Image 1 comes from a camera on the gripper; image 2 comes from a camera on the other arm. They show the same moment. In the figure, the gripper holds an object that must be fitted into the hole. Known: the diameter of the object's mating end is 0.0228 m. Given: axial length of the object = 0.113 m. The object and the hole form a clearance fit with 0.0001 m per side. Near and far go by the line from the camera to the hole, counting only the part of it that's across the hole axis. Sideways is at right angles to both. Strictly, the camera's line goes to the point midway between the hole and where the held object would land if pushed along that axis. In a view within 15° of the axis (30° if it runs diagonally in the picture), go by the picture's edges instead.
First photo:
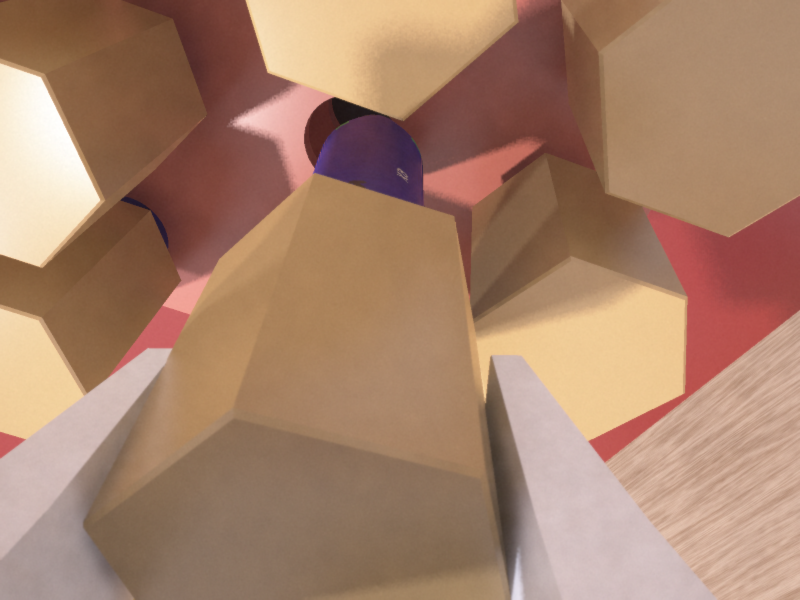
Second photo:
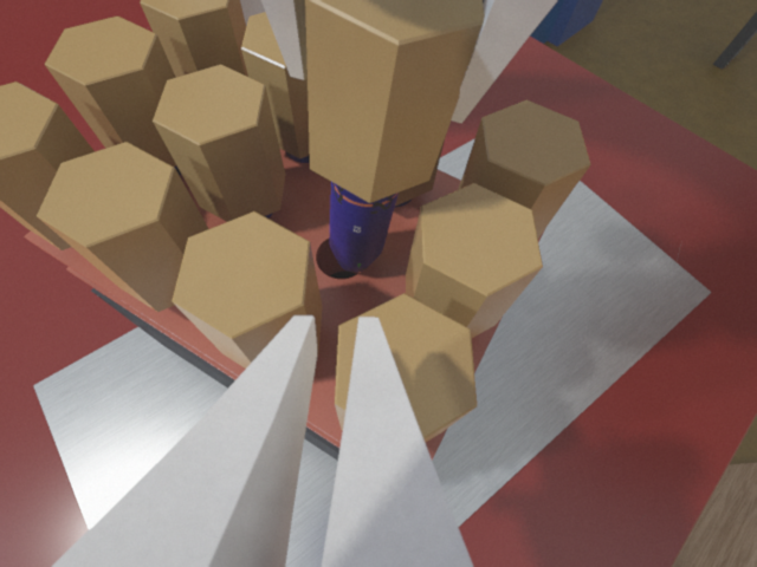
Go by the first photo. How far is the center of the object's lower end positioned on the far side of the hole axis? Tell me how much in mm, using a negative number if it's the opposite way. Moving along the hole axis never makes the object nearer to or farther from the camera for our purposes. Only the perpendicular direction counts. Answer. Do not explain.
-2.5
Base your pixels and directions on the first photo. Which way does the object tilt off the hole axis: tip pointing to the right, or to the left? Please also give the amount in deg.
Left, 4°
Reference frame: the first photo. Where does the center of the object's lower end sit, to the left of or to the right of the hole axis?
Right
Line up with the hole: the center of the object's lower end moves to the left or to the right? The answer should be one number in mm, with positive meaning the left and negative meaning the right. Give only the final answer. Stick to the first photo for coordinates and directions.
5.3
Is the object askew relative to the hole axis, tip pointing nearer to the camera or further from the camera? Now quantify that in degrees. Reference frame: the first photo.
Further, 2°
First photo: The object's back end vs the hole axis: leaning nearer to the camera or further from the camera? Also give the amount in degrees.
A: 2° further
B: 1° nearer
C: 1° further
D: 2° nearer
D
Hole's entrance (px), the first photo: (351, 143)
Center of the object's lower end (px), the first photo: (373, 147)
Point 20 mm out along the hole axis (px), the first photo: (335, 174)
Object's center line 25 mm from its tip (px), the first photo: (367, 189)
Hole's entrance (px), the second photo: (341, 256)
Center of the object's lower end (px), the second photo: (354, 256)
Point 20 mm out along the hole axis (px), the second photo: (340, 231)
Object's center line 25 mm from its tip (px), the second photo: (359, 224)
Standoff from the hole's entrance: 2.3 mm
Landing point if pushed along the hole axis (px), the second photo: (354, 259)
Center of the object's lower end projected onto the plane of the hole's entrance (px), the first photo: (375, 144)
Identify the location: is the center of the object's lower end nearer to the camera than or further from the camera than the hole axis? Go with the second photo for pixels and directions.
Nearer
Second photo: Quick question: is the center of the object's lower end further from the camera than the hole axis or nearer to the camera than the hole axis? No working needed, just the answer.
Nearer
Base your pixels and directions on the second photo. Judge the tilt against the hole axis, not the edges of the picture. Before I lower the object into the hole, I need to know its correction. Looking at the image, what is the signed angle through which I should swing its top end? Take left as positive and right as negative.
5°
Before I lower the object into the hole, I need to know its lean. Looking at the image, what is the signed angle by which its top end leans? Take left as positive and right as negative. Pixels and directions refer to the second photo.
-5°
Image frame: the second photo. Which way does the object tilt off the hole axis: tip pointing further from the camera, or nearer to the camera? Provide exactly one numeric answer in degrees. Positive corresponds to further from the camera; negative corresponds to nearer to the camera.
1
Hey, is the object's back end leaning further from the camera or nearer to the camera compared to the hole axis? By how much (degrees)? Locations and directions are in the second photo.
Nearer, 1°
